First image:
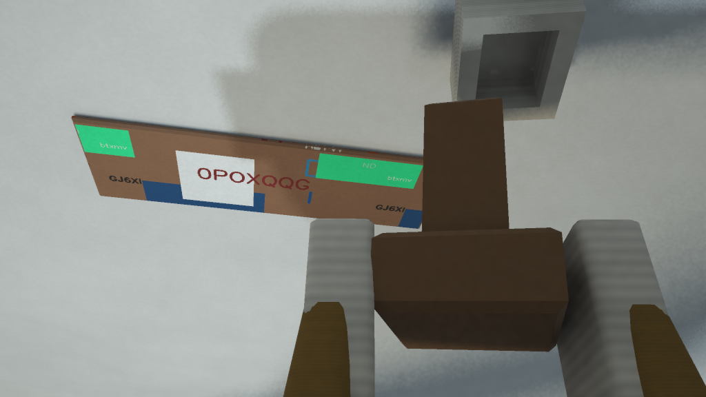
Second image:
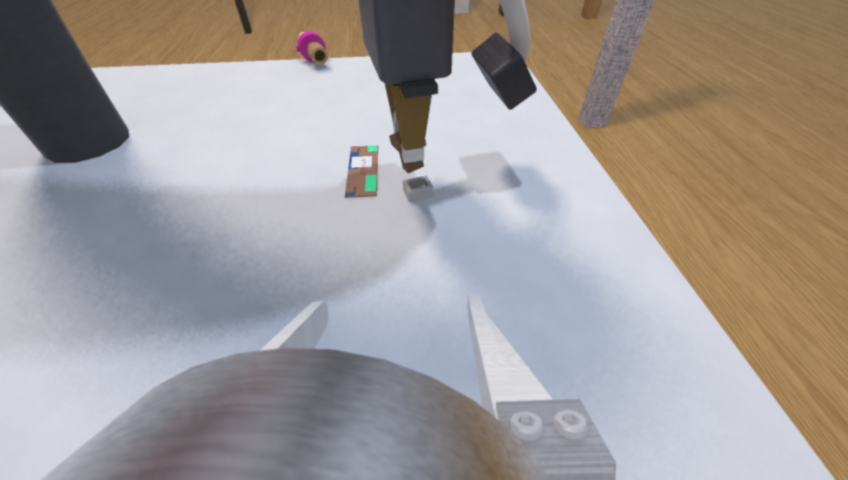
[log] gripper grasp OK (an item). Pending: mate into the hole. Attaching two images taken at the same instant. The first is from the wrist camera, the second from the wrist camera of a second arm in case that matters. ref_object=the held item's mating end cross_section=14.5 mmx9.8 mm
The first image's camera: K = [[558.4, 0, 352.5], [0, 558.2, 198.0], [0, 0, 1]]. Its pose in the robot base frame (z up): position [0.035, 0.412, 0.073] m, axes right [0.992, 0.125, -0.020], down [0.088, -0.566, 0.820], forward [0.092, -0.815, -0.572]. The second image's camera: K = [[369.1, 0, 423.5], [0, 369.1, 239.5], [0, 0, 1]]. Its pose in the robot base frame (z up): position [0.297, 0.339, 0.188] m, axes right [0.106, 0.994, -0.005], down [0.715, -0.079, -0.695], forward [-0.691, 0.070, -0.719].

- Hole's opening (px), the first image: [513, 73]
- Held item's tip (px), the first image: [466, 128]
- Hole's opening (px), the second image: [417, 183]
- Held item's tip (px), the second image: [413, 168]
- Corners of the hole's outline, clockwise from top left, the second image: [407, 181], [424, 177], [428, 185], [410, 189]
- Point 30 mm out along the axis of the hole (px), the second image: [417, 150]
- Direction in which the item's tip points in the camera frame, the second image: [0.16, 0.70, 0.70]
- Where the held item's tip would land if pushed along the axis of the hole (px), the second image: [413, 178]
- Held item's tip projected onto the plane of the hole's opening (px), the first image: [460, 80]
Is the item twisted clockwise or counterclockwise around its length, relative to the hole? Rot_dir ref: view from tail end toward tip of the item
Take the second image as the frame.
Counterclockwise
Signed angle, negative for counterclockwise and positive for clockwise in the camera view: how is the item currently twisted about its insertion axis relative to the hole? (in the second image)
-9°
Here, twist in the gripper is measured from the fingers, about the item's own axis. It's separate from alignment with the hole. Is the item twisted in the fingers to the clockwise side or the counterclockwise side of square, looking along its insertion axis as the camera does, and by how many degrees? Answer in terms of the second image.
the counterclockwise side, 13 degrees
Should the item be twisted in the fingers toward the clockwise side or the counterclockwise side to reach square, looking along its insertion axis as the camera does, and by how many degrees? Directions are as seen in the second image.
the clockwise side, 13 degrees
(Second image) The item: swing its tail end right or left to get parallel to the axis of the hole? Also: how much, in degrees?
Right, 9°
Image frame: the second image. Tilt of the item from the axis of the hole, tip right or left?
Right
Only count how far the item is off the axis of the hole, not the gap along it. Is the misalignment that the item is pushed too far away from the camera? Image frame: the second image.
Yes
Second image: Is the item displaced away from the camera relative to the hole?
Yes
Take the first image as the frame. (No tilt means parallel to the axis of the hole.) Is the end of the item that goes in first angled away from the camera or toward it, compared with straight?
toward
